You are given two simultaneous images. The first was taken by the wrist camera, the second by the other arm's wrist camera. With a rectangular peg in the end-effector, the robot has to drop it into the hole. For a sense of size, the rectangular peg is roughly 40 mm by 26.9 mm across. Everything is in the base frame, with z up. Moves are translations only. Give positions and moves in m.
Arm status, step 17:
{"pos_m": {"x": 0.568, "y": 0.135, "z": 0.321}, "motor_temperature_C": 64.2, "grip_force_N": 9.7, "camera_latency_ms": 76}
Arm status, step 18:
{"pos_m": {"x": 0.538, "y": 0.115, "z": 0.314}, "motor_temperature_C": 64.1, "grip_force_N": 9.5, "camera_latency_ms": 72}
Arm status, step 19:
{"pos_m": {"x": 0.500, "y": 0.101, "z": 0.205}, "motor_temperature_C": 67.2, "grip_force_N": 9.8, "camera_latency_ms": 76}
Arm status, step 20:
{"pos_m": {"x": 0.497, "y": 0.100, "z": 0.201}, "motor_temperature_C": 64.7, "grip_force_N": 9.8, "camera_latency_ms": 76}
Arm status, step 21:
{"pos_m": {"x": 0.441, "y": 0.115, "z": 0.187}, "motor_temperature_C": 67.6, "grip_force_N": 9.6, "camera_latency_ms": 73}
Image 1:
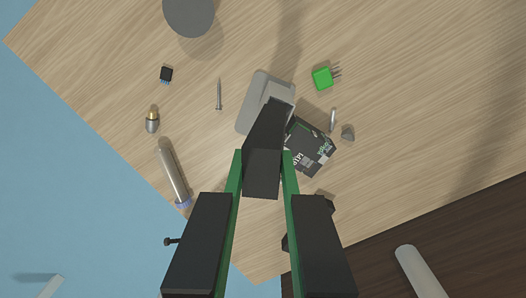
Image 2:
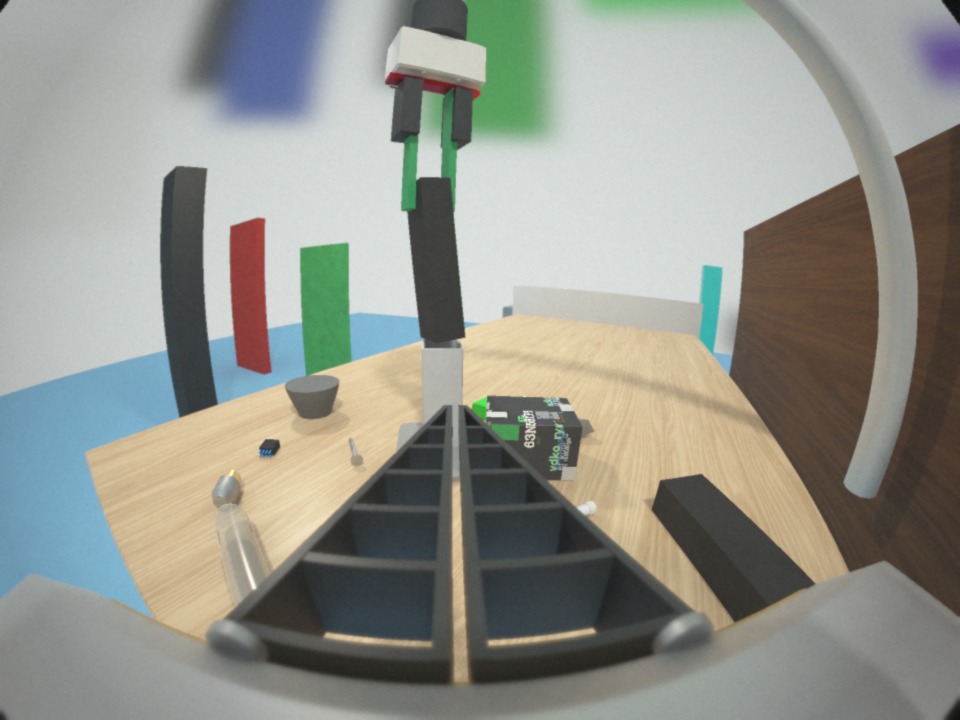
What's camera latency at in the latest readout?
73 ms
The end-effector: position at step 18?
{"x": 0.538, "y": 0.115, "z": 0.314}
